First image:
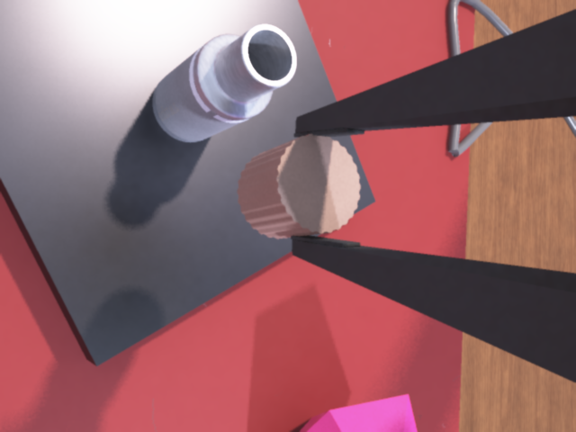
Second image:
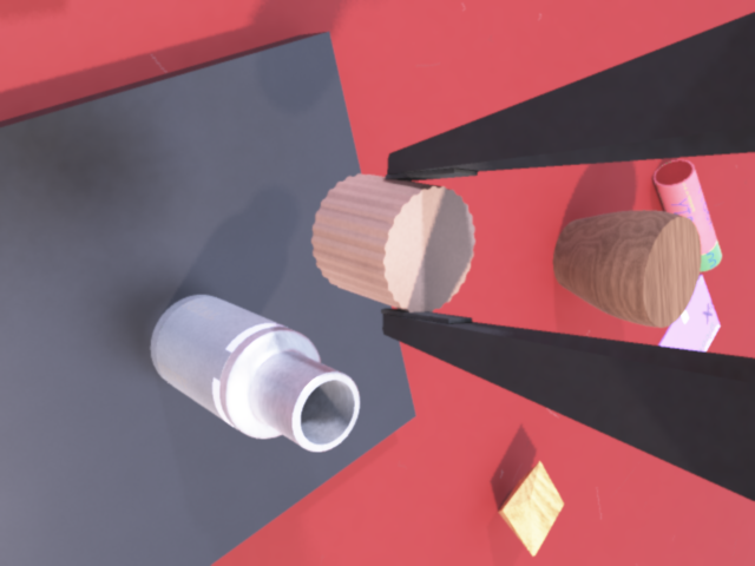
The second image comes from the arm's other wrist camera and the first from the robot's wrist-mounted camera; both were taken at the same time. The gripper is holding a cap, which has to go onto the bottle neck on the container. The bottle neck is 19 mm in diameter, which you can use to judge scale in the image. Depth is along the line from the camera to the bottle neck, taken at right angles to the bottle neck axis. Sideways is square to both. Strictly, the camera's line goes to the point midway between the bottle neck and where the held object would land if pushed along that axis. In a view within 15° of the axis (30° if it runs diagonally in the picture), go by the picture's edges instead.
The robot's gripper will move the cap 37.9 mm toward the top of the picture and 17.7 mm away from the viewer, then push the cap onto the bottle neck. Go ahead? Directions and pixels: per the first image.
No. Tilt the cap's tail end 2° toward the bottom of the picture, pivoting on its leading end. Then make that move, and slide it straight on.
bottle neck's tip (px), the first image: (270, 55)
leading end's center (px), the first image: (277, 194)
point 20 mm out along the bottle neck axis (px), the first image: (308, 31)
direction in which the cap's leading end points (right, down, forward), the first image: [-0.51, 0.09, 0.86]
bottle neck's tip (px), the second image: (328, 412)
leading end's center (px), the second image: (358, 232)
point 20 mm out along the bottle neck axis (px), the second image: (385, 443)
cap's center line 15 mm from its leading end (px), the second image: (406, 244)
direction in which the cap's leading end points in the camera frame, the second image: [-0.66, -0.21, 0.72]
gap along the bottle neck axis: 2.5 mm
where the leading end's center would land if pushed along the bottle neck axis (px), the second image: (351, 231)
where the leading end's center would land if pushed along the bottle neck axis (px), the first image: (272, 195)
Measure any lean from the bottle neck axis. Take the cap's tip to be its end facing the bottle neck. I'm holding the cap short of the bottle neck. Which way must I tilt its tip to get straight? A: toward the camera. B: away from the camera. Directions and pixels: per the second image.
B
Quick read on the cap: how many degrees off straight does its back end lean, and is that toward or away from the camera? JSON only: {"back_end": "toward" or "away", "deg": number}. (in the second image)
{"back_end": "away", "deg": 2}
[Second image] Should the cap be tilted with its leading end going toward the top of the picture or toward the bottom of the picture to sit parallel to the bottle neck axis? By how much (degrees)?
1° down
